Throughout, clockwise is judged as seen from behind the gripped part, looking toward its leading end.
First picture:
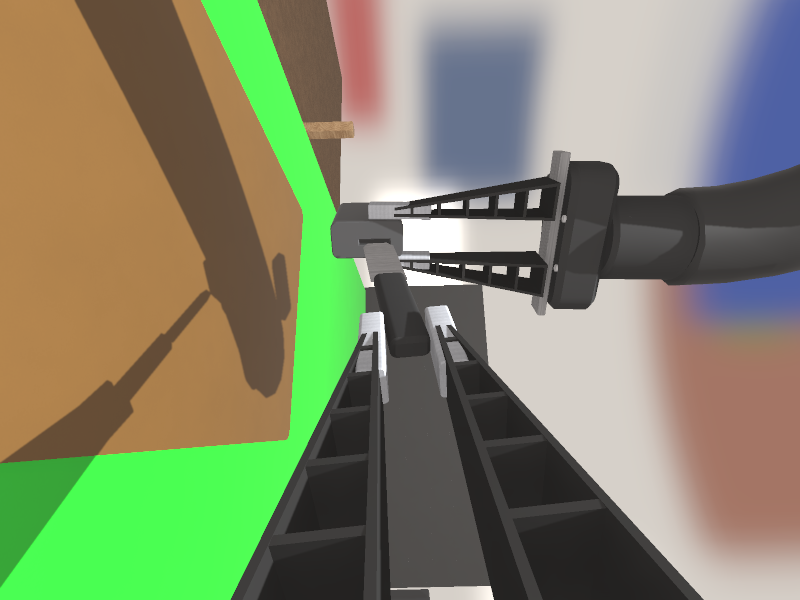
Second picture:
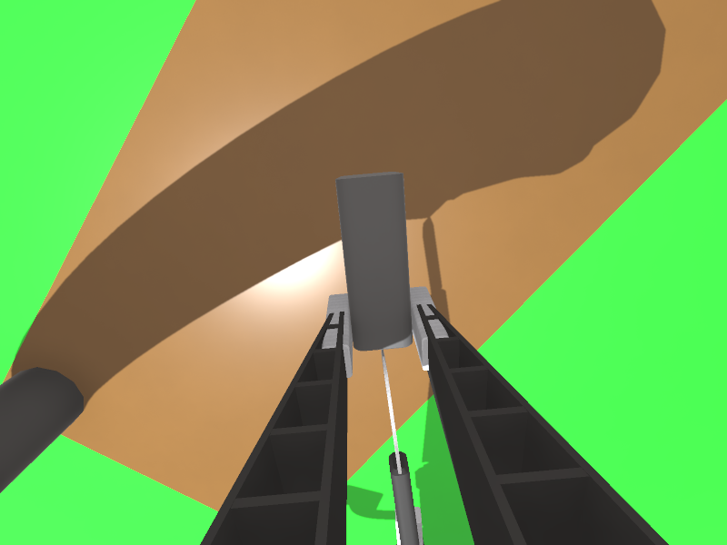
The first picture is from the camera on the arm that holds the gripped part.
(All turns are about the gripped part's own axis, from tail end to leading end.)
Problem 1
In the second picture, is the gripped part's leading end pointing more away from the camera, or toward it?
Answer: toward
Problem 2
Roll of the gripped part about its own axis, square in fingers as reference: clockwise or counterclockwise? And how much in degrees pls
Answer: 5° clockwise
